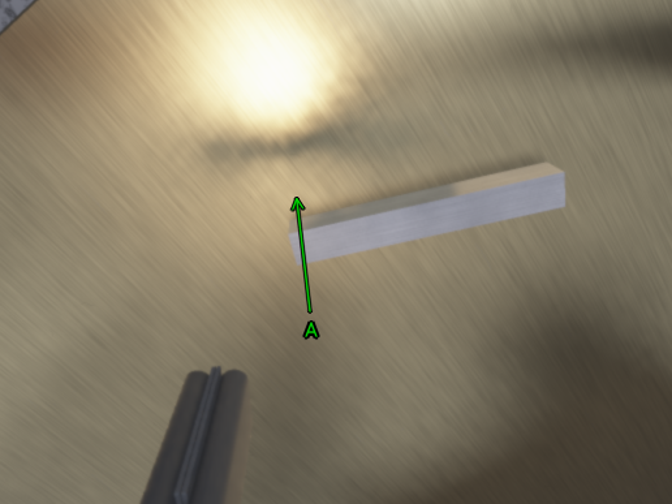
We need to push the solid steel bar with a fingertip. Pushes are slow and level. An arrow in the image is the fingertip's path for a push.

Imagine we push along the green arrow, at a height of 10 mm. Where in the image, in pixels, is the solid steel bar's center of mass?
[421, 213]

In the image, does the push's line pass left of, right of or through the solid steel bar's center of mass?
Left of it

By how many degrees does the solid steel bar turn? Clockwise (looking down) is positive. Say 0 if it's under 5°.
26
